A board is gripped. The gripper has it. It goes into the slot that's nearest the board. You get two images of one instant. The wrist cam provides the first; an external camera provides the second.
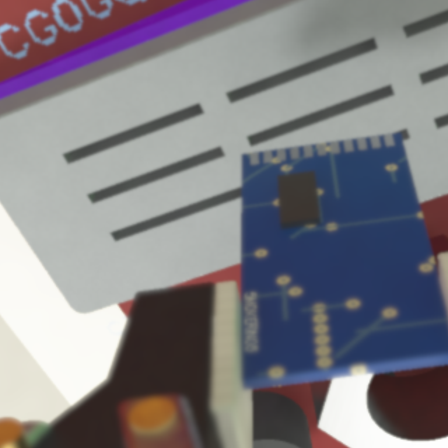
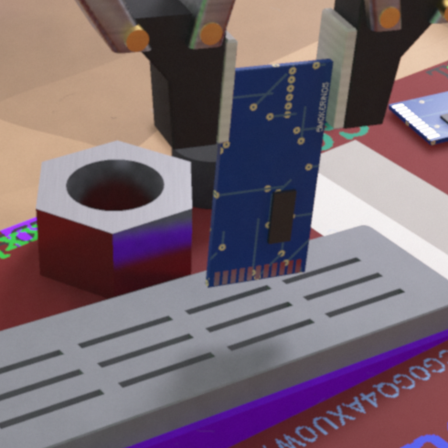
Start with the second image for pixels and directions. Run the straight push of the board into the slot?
No. Roll the board 14° counterclockwise, as seen from its rear end. Then slide it straight in.
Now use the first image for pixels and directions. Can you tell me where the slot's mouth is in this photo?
(319, 116)
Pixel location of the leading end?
(321, 147)
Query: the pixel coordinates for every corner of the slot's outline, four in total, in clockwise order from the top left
(246, 136), (390, 84), (394, 94), (250, 146)
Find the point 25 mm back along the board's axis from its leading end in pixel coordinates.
(332, 236)
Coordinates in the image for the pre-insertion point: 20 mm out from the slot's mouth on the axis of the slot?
(322, 180)
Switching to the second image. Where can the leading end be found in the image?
(255, 278)
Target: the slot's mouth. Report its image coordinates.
(250, 316)
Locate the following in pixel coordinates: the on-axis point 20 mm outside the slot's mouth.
(261, 241)
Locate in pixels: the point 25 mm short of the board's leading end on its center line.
(266, 182)
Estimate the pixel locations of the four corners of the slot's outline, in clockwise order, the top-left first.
(205, 328), (288, 301), (293, 305), (210, 332)
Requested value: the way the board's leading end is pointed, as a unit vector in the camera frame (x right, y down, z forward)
[-0.08, 0.84, 0.54]
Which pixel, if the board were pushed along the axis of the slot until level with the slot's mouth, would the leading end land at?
(250, 316)
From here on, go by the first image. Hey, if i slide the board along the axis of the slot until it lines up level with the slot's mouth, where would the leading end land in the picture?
(319, 115)
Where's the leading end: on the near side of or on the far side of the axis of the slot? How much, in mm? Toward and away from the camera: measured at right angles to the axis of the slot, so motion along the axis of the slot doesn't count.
0.1 mm to the near side
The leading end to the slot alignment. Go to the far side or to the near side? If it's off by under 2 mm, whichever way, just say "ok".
ok
